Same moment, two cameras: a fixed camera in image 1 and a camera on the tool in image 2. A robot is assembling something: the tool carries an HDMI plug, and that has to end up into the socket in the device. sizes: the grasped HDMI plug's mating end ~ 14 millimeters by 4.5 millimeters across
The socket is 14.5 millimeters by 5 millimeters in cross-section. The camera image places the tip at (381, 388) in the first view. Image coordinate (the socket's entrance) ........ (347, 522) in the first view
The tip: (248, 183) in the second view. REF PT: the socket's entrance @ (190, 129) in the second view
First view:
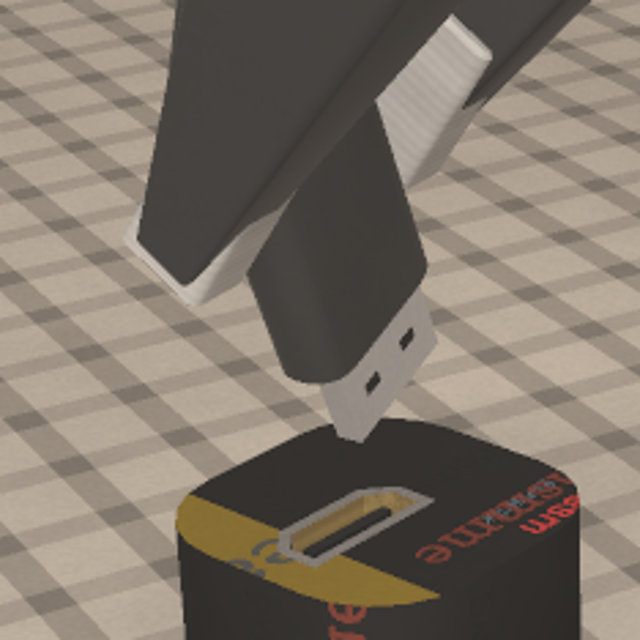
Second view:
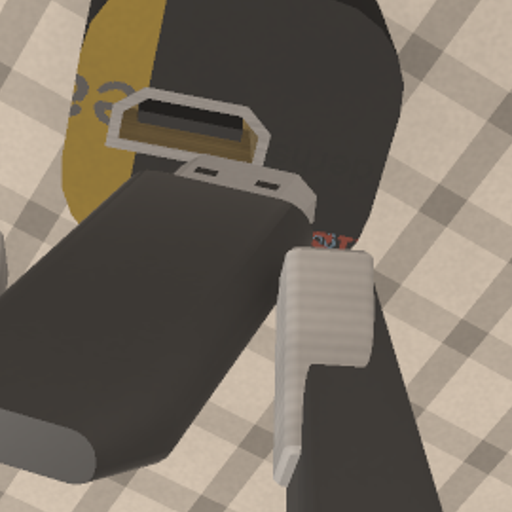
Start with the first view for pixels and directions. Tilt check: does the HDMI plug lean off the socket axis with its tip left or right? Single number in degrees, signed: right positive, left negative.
+13

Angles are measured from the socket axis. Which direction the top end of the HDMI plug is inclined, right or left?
It is inclined to the left.

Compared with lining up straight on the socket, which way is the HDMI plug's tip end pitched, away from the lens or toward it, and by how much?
Away from the lens, 17°

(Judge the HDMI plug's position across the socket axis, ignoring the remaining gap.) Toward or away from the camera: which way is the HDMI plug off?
Away from the camera

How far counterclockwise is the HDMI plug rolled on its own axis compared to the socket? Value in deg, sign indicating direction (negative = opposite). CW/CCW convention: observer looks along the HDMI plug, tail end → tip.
+7

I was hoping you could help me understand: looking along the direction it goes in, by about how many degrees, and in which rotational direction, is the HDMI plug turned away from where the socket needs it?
7° counterclockwise

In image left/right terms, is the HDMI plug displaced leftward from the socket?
No

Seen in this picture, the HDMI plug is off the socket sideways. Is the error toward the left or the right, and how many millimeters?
Toward the right, 3.8 mm

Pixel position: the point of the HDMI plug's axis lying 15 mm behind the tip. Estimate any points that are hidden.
(340, 269)

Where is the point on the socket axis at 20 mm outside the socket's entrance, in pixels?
(337, 328)

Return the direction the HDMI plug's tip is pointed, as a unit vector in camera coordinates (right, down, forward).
[0.22, 0.67, 0.71]

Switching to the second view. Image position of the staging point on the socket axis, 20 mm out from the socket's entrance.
(189, 213)

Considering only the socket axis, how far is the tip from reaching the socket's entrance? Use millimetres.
11.6 mm

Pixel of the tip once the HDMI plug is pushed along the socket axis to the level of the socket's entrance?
(245, 137)

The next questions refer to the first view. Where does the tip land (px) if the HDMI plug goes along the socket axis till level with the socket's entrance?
(386, 498)
